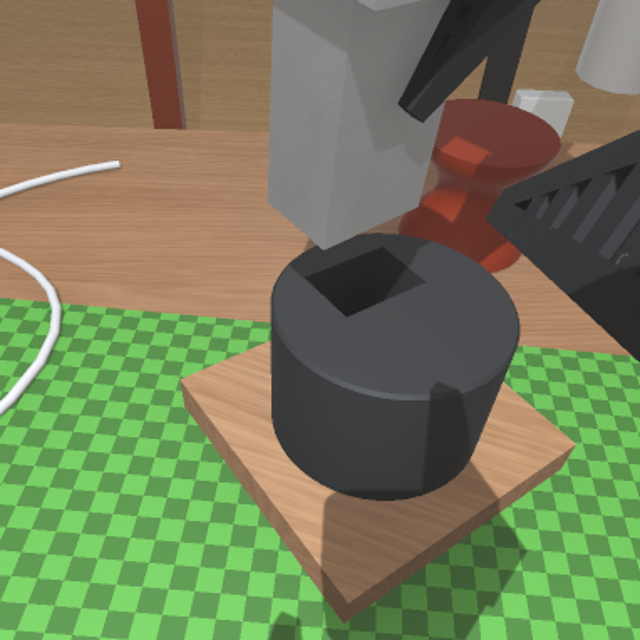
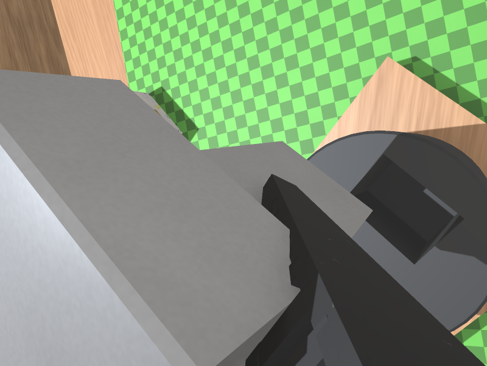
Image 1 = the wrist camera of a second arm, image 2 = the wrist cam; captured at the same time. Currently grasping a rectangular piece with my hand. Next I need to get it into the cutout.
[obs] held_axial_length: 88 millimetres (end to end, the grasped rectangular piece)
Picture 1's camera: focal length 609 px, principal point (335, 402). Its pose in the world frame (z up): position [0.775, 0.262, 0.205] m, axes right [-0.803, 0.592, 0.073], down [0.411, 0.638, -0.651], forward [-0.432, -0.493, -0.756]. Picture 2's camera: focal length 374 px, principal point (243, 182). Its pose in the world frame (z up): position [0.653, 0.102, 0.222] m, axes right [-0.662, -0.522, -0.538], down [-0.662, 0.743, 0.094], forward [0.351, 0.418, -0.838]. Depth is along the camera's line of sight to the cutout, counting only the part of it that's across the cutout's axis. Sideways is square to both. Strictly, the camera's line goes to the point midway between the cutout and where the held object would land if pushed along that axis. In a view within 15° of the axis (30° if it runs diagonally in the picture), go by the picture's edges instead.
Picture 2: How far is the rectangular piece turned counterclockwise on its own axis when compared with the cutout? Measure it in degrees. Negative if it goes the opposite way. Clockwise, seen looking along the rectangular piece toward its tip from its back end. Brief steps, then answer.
Across its tip, its midline runs from (269, 172) to (347, 236)
Matched to the cutout, that would run from (271, 169) to (345, 239)
So it's rolled about 4° counterclockwise
Answer: 4

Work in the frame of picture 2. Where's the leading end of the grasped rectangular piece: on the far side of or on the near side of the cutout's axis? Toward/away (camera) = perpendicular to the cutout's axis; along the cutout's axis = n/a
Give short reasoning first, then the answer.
Picture 2: tip at (306, 203), cutout at (398, 208)
Picture 1: tip at (343, 208), cutout at (365, 279)
Let g be the gap along the axis, d the offset away from picture 2's camera, and s the offset downward in picture 2
s ≈ -16.0 mm
In picture 2 it looks 19.5 mm out along the axis: 0.24 g + 0.95 d + 0.22 s = 19.5
In picture 1 it looks 18.6 mm out along the axis: 0.79 g - 0.56 d + 0.24 s = 18.6
Solving: g = 38.7 mm, d = 14.5 mm
Answer: Far side

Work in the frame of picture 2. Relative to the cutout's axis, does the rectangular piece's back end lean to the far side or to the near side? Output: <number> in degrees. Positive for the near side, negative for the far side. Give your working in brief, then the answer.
Tip at (306, 203)
50 mm back along its center line: (201, 247)
If it were straight, that would be at (210, 236)
The difference has a component of 13.3 px to the far side
At about 3.71 px/mm, that's 13.3 / 3.71 = 3.6 mm
Its back end leans asin(3.6 / 50) = 4° that way, so its tip points to the near side
Answer: -4

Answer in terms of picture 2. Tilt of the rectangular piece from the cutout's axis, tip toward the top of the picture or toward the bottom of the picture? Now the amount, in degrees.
1° up

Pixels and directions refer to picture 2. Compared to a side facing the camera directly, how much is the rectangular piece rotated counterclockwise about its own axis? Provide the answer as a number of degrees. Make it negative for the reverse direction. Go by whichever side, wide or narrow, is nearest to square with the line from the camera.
30
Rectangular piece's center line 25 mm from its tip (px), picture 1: (356, 121)
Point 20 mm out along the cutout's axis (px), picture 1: (372, 230)
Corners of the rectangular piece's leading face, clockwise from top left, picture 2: (285, 145), (368, 210), (328, 261), (255, 197)
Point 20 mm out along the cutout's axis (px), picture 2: (387, 218)
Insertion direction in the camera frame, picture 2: [0.54, -0.09, 0.84]
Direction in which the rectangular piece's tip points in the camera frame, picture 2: [0.58, -0.14, 0.80]
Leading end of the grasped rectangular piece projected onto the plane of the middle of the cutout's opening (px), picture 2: (344, 189)
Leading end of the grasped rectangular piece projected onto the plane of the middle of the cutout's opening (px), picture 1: (333, 313)
